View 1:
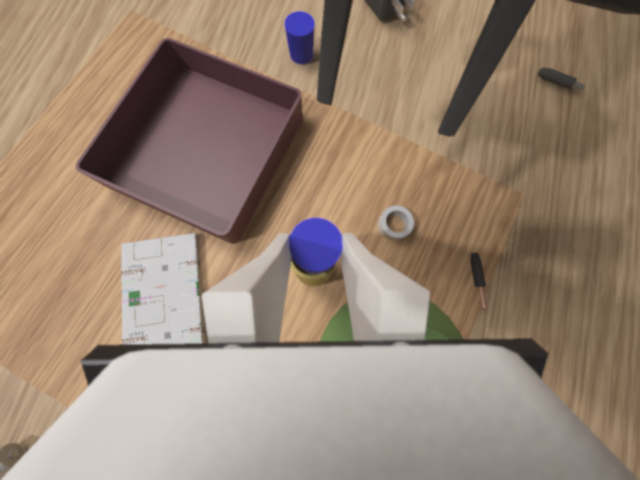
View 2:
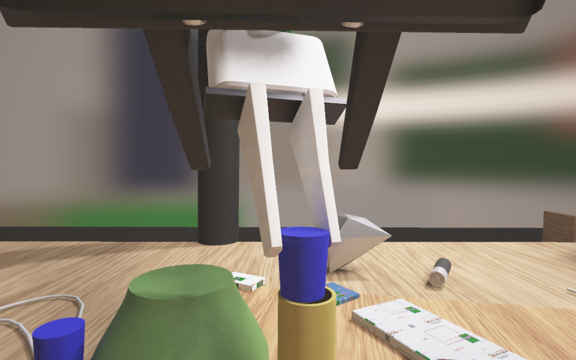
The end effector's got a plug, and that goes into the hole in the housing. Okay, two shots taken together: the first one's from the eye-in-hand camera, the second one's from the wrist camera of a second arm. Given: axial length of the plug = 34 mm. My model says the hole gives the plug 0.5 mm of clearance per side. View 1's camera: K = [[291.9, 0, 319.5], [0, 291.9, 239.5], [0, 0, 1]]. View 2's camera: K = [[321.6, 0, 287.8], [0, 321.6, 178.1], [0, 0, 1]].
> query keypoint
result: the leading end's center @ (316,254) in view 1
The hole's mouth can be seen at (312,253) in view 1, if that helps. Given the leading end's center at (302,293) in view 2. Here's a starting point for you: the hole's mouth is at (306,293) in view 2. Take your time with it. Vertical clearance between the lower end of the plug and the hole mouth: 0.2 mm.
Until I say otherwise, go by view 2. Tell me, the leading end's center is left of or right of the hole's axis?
Left
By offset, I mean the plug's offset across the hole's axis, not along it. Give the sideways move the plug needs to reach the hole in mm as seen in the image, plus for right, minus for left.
+2.4 mm
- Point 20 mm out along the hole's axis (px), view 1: (311,247)
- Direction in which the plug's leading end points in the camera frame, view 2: [-0.01, 1.00, 0.03]
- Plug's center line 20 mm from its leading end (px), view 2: (302,256)
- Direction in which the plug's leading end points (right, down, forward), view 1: [-0.01, 0.21, 0.98]
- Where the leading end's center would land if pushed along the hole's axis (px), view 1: (316,254)
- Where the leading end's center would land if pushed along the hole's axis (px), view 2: (302,293)
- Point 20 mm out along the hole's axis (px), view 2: (307,256)
